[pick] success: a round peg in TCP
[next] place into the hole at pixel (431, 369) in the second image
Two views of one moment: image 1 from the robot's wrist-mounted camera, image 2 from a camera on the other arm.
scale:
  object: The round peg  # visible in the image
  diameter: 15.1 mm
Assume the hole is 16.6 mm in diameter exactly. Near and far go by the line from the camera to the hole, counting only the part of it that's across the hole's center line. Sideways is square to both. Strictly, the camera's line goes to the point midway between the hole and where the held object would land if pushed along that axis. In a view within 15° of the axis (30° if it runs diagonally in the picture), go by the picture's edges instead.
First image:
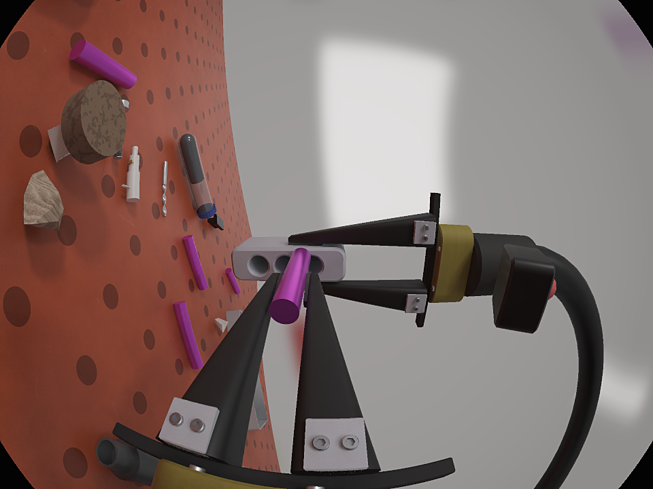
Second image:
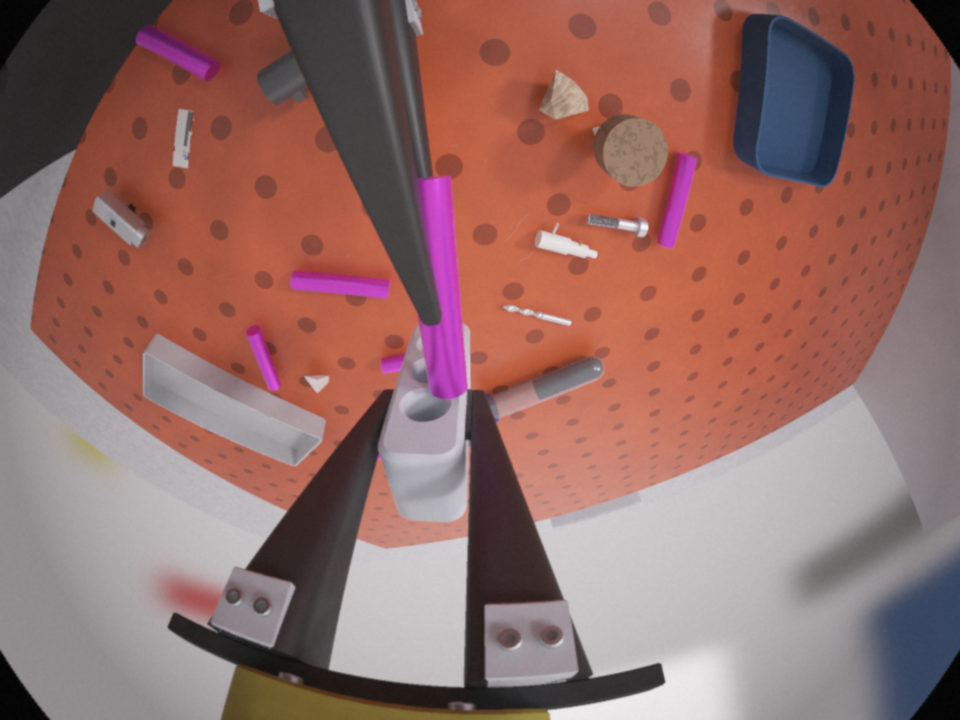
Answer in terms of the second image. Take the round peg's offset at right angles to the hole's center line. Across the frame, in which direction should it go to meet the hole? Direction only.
left
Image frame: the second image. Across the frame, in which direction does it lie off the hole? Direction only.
right
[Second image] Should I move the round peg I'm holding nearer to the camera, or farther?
I should move it farther.
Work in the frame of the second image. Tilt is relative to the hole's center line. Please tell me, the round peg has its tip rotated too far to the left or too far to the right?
Too far to the right.
